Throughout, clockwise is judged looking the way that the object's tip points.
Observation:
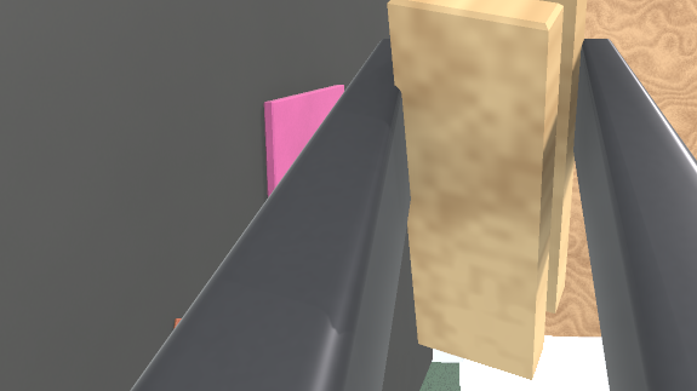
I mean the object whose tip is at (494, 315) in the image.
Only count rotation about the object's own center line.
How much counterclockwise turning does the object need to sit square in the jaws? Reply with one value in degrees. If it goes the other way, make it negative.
+20
